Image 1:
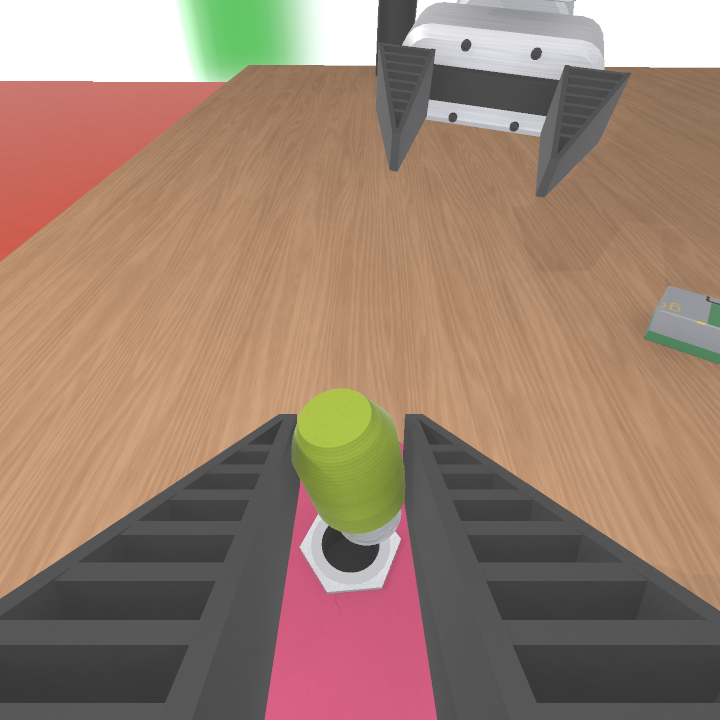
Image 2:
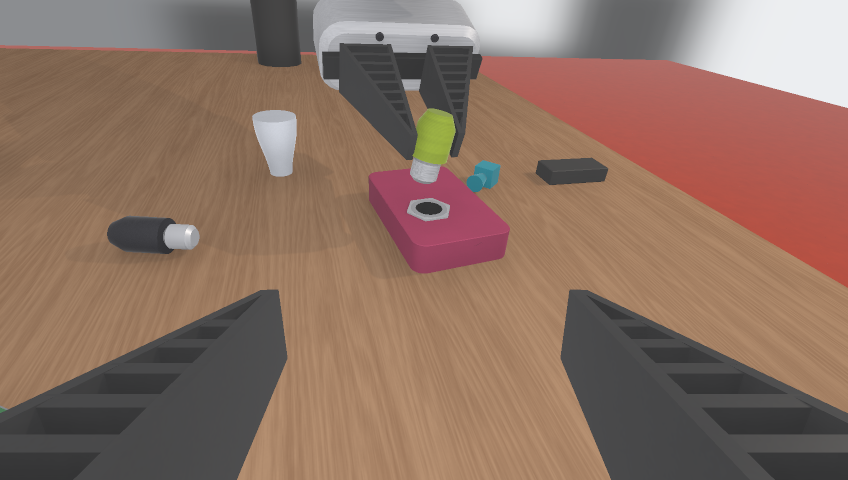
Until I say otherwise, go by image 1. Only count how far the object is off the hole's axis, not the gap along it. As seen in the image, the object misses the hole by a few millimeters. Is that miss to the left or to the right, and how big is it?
To the right, 4.8 mm

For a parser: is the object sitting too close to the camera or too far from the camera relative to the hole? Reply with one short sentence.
It is too close to the camera.

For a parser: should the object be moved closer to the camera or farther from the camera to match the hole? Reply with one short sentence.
It should be moved farther from the camera.

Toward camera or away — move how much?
1.7 mm away from the camera.

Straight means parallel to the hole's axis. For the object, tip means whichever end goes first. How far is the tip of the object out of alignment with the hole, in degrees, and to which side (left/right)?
11 degrees, right
